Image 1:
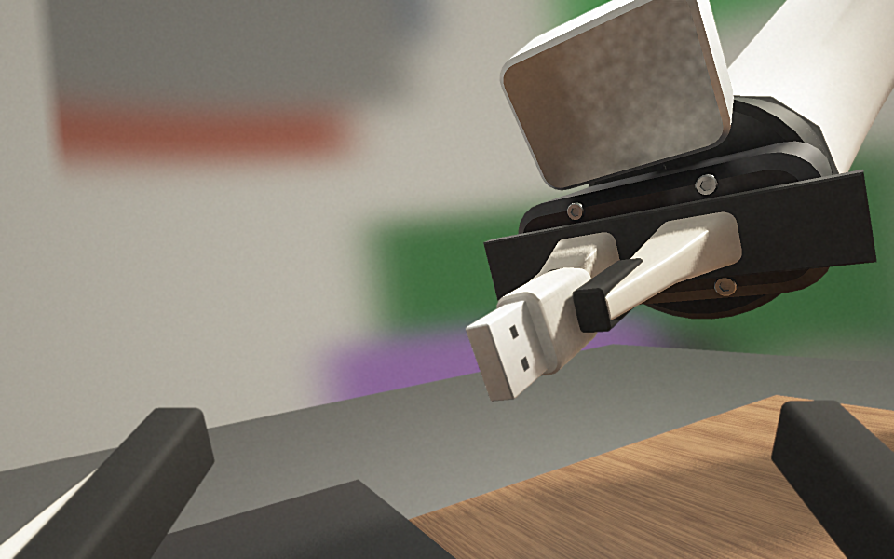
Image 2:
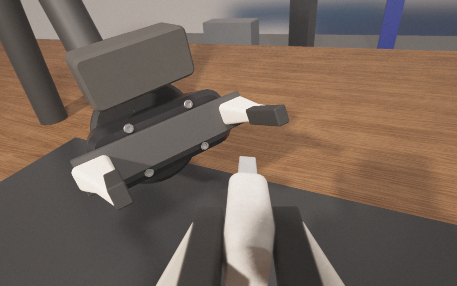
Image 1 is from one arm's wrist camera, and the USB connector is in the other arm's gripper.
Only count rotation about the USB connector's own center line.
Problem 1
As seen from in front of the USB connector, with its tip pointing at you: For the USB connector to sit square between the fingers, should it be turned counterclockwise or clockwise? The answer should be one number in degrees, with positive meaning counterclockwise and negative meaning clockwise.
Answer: -6.4
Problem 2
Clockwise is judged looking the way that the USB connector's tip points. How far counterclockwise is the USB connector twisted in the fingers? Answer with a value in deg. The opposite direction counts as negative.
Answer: -6.4
